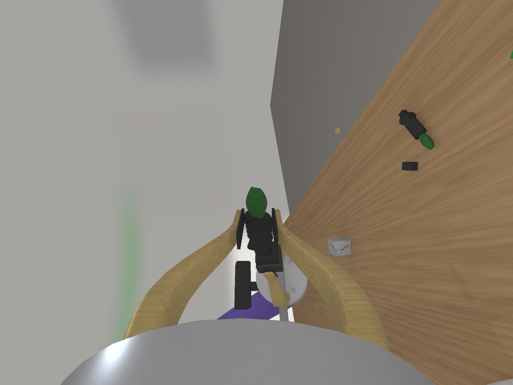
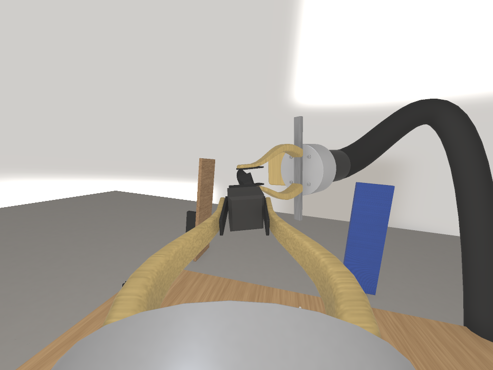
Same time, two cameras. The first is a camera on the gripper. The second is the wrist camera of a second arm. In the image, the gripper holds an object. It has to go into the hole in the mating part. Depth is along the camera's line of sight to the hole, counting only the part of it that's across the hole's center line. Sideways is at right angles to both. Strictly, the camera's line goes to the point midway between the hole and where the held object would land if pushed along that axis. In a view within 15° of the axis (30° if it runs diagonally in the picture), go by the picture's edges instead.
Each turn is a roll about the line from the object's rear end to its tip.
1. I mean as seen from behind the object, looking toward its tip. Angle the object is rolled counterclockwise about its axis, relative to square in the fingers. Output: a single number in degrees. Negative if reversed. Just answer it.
-16
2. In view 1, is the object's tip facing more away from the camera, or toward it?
away
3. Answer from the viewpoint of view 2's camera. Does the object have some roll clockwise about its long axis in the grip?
no
